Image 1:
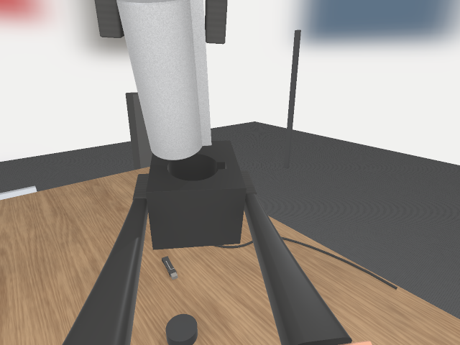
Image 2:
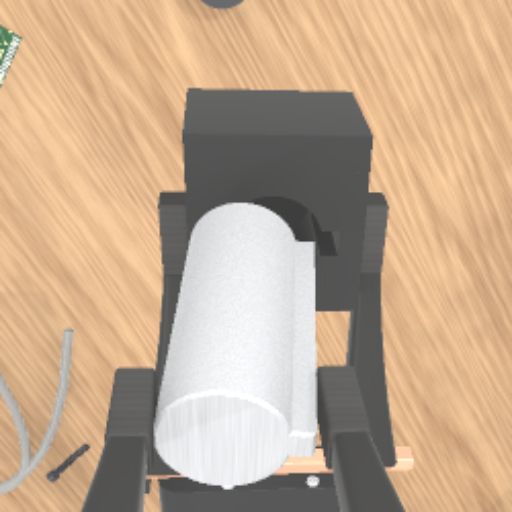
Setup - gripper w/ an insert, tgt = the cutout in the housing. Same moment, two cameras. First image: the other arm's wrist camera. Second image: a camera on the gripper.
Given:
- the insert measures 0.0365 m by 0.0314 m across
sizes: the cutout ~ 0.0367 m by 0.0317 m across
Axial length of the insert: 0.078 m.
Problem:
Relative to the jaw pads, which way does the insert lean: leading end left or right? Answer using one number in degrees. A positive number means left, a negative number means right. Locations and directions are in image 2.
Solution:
-5
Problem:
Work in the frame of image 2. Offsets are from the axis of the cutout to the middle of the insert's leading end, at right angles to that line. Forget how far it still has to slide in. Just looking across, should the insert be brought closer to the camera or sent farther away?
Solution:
farther away
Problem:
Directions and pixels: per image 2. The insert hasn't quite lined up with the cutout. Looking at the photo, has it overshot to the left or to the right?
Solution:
It has overshot to the left.
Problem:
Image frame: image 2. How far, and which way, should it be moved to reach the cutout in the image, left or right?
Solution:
9.0 mm right
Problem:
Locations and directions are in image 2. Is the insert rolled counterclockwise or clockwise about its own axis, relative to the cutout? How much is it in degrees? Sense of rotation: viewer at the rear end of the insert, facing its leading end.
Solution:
clockwise, 1°
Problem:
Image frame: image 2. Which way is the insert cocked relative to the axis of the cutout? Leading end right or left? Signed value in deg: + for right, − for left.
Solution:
5
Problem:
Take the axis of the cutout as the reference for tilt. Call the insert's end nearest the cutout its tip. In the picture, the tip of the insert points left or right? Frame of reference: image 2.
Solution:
right
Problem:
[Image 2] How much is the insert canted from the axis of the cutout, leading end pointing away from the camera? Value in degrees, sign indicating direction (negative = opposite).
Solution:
-7
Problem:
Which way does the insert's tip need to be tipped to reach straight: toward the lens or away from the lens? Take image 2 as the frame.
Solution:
Away from the lens, by 7°.
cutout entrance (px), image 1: (193, 166)
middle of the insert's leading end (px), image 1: (177, 144)
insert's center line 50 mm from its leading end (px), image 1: (164, 62)
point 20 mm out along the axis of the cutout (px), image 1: (192, 137)
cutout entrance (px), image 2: (272, 243)
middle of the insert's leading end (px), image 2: (243, 248)
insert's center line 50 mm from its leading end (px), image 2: (231, 360)
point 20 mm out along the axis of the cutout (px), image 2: (276, 274)
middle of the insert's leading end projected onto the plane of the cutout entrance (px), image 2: (242, 229)
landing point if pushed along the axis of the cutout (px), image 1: (177, 162)
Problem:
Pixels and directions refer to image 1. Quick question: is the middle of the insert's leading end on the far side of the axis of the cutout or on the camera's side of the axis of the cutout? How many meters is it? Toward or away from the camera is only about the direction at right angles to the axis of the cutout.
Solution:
far side, 0.0048 m
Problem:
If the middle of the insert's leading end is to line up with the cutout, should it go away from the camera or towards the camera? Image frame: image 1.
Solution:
towards
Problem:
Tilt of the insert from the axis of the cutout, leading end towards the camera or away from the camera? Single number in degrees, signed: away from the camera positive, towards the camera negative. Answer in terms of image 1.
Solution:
7
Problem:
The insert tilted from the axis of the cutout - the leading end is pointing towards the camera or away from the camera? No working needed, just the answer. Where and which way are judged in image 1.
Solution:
away
